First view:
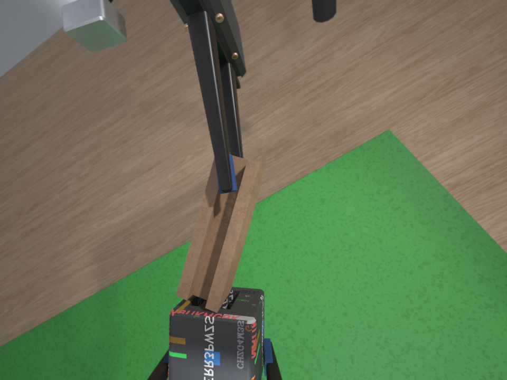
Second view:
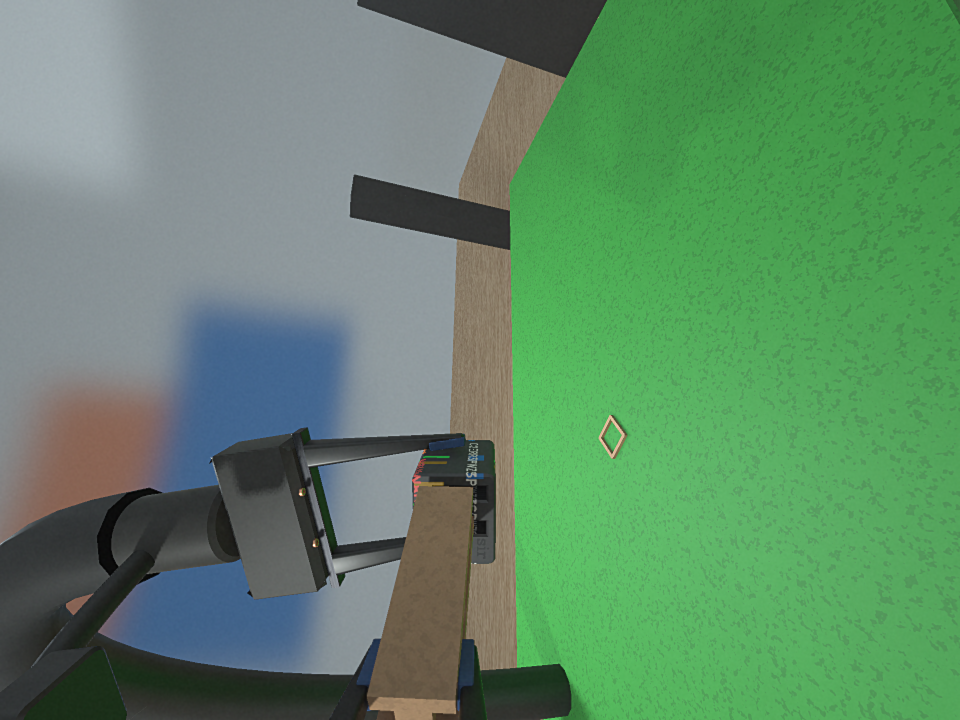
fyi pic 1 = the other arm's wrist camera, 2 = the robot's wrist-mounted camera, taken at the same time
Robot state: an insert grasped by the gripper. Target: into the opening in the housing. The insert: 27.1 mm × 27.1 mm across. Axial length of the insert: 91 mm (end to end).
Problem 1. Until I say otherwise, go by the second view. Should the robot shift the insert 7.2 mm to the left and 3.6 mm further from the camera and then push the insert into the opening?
Not yet. That move goes the wrong way. Tilt the insert's rear end 16 degrees nearer to the camera, pivoting on its tip. Move the insert 7.2 mm to the right and 3.6 mm further from the camera. Then slide it straight in.
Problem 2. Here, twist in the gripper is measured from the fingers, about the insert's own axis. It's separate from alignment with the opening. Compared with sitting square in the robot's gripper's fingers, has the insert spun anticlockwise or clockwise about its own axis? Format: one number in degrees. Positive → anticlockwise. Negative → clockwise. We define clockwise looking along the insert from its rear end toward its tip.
0
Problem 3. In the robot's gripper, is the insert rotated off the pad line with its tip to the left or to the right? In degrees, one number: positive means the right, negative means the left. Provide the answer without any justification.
+2
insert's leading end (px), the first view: (205, 293)
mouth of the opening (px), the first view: (215, 296)
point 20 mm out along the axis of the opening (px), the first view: (215, 266)
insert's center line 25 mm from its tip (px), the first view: (215, 257)
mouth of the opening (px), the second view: (460, 511)
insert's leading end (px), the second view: (447, 506)
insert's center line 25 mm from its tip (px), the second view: (440, 547)
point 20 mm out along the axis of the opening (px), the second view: (457, 533)
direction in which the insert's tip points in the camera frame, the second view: [0.04, -0.44, 0.90]
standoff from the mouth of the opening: 4.3 mm
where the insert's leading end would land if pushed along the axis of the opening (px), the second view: (447, 502)
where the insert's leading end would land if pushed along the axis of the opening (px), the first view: (205, 300)
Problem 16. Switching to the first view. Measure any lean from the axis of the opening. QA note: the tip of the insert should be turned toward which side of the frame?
Right
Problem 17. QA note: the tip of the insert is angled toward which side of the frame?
Left
